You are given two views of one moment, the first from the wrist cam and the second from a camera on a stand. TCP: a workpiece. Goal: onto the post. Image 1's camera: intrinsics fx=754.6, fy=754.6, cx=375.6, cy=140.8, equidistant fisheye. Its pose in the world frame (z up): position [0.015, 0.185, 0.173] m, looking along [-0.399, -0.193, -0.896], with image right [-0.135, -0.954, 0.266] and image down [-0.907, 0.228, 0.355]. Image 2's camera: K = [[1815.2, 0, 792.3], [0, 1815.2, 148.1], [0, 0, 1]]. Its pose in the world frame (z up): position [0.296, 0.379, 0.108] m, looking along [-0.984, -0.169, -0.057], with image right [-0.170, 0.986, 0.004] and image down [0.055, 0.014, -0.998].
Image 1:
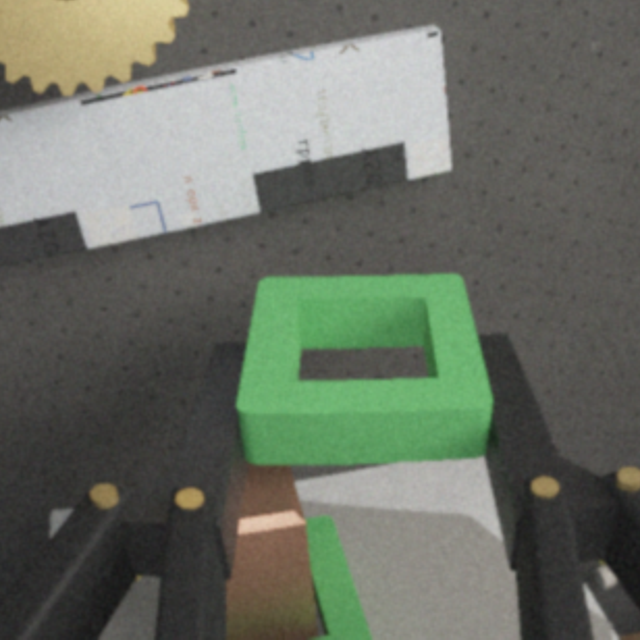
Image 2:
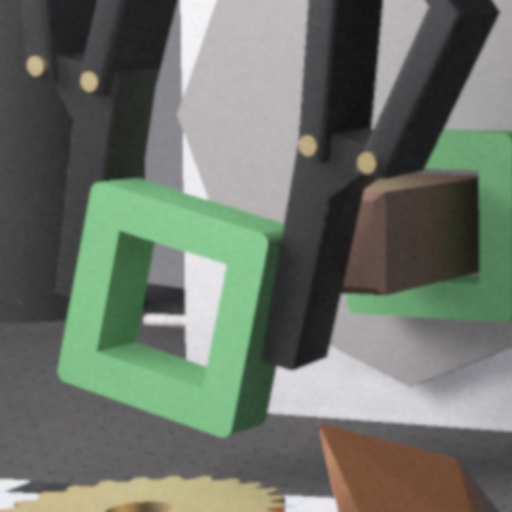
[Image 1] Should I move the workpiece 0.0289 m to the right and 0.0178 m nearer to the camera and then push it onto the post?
Not yet. That move goes the wrong way. Twist the workpiece 13 degrees anticlockwise, as seen from its tail end. Move the workpiece 0.0289 m to the left and 0.0178 m nearer to the camera. Then guide it straight on.
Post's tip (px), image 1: (236,483)
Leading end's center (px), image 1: (363,387)
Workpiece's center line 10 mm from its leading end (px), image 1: (362,351)
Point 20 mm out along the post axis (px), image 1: (224,413)
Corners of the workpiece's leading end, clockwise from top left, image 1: (264,325), (458,321), (487,459), (243,464)
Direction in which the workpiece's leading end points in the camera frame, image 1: [0.00, 0.93, 0.37]
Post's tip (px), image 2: (335,242)
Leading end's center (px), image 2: (198,300)
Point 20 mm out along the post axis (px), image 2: (286,251)
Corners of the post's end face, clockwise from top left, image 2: (296,198), (373,200), (373,288), (297,284)
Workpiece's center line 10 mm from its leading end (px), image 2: (171,306)
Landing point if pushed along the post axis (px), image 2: (222,295)
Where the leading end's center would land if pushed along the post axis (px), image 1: (363,417)
